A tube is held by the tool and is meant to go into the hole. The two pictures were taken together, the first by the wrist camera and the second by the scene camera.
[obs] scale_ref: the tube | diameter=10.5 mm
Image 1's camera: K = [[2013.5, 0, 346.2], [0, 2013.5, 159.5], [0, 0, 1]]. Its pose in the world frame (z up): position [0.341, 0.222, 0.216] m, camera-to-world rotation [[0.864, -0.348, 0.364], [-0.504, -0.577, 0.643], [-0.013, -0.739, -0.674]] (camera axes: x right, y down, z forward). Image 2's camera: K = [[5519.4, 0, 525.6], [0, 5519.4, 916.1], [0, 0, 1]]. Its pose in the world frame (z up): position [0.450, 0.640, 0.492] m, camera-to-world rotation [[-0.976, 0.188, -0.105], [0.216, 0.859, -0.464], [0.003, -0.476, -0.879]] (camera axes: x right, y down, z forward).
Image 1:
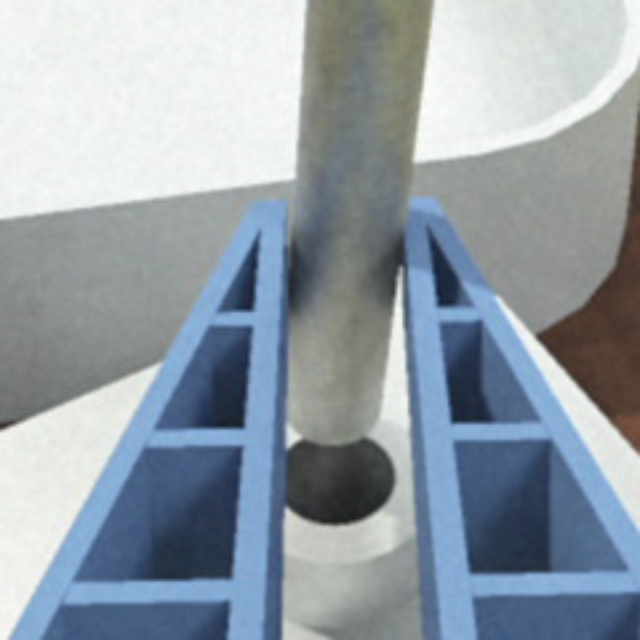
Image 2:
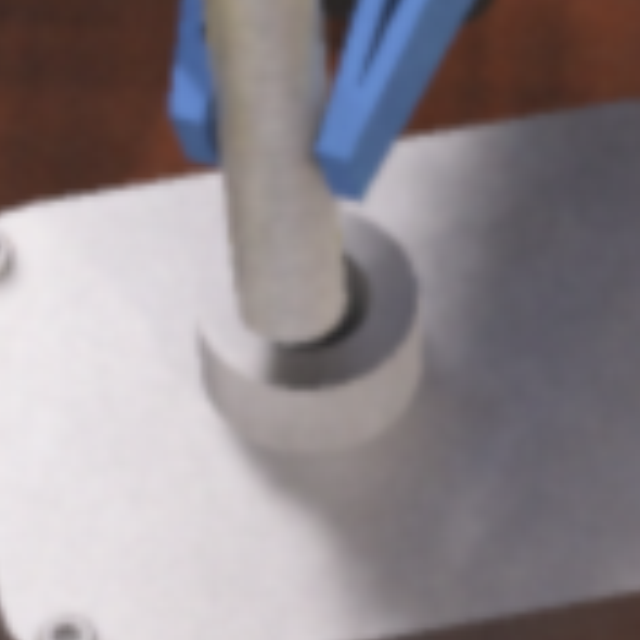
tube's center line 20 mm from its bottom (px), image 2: (276, 155)
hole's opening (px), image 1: (335, 476)
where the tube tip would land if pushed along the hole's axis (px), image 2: (293, 337)
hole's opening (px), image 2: (306, 296)
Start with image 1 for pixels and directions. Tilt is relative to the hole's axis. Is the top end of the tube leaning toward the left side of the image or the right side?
Right side
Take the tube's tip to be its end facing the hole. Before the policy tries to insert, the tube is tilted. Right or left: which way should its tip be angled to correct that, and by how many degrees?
Right, 4 degrees
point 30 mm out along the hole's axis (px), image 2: (296, 108)
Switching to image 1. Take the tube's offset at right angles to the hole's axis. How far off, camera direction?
4.9 mm too far from the camera.
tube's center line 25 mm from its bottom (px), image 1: (346, 250)
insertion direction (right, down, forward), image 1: [0.01, 0.74, 0.67]
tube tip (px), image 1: (331, 402)
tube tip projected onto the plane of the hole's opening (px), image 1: (332, 439)
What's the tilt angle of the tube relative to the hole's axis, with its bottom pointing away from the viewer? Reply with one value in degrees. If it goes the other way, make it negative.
7
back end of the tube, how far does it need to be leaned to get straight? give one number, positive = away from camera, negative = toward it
+7°
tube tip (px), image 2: (291, 301)
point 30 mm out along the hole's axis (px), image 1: (329, 272)
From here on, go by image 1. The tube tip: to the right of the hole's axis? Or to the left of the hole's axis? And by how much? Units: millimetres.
left, 0.2 mm
